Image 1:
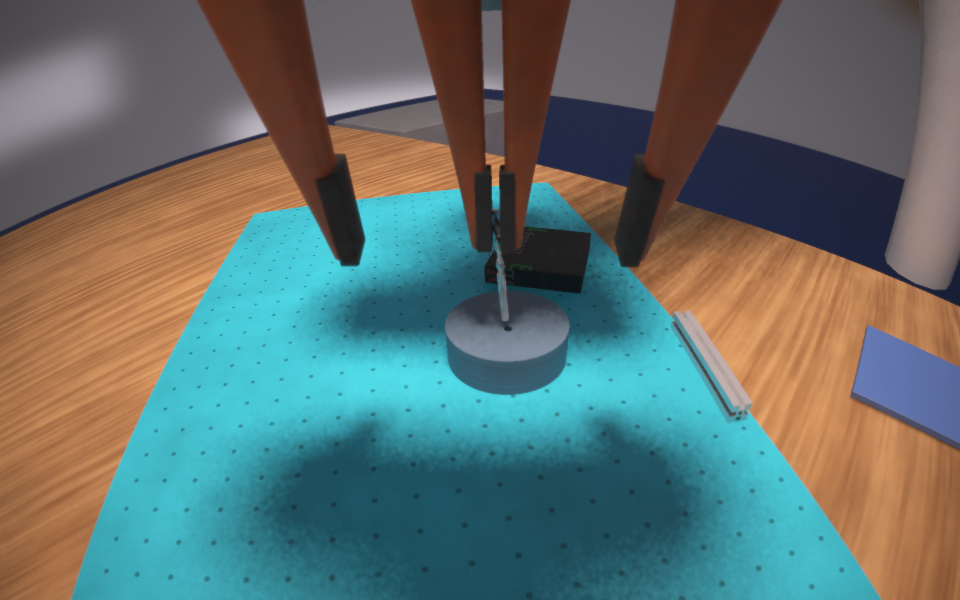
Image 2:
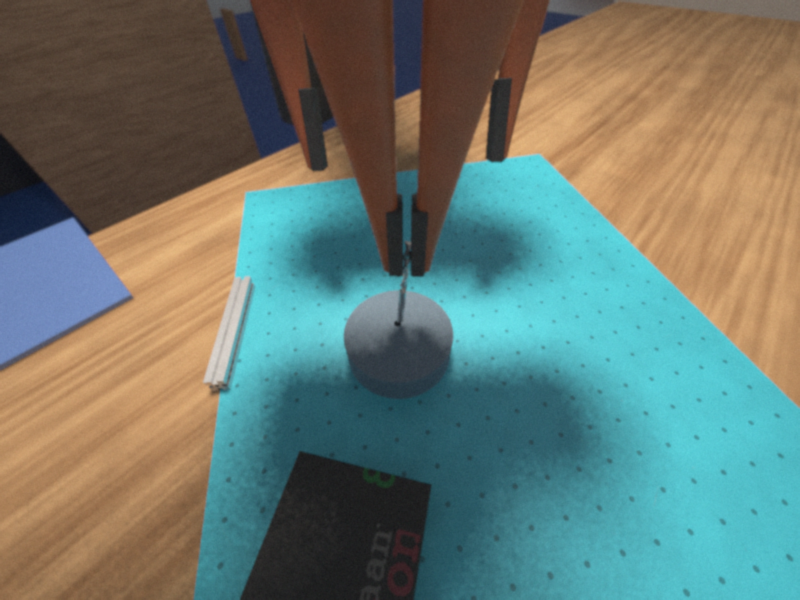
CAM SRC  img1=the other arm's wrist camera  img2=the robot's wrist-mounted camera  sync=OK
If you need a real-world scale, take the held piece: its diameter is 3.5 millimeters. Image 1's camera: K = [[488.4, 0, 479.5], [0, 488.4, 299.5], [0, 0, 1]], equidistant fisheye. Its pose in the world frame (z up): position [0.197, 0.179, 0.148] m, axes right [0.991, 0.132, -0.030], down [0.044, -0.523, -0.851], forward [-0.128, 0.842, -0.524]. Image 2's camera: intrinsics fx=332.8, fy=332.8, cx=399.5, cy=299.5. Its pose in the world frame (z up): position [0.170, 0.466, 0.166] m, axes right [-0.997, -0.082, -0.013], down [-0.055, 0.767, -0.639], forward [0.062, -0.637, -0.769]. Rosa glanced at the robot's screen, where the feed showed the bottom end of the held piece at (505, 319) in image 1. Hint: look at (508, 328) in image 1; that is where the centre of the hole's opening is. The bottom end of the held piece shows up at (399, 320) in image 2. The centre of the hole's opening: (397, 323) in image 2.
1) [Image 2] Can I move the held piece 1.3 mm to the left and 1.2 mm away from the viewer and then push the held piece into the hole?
No. Swing the held piece's top 4° to the left, pivoting on its lower end. Then make that move, and guide it straight in.
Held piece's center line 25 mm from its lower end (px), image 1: (500, 271)
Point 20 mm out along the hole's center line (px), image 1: (508, 291)
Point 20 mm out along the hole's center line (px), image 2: (396, 299)
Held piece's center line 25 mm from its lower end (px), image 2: (403, 289)
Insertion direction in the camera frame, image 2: [0.01, 0.64, 0.77]
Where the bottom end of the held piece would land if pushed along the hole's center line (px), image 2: (400, 325)
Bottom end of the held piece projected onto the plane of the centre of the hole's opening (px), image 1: (505, 327)
